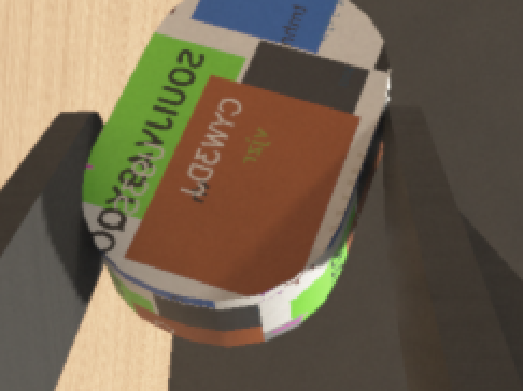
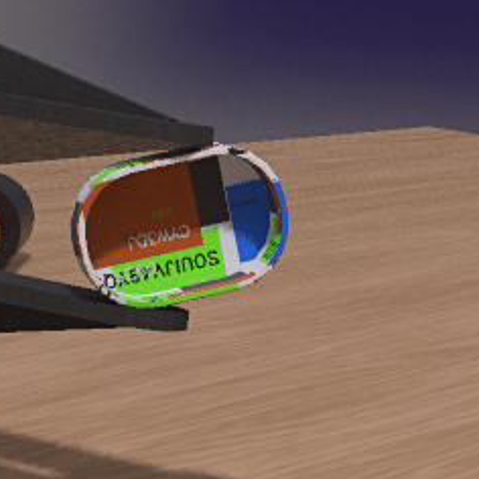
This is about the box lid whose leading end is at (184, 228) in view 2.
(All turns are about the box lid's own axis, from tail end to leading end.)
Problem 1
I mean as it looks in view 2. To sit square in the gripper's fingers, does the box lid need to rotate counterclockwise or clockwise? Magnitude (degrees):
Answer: 20° clockwise

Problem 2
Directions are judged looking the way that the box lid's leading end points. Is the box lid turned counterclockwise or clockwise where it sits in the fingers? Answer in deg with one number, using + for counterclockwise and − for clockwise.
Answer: -20

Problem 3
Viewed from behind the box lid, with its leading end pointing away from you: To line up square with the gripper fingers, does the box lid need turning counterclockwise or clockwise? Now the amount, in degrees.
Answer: 20° counterclockwise

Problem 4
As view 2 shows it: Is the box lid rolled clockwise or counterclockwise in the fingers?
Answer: counterclockwise
